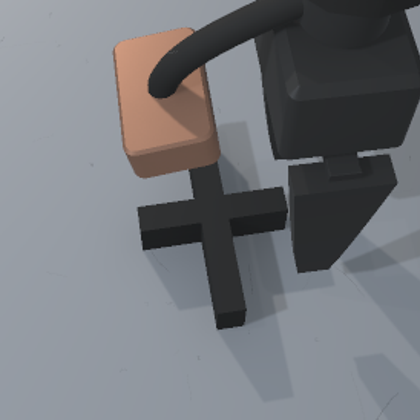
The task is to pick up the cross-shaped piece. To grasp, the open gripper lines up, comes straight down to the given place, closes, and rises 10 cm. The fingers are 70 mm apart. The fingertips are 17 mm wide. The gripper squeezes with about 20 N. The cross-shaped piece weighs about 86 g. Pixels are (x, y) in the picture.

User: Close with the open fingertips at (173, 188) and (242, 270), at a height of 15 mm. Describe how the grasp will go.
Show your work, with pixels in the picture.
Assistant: Way in: a finger hits the cross-shaped piece at (232, 270).
Answer: A finger hits the cross-shaped piece on the way in.
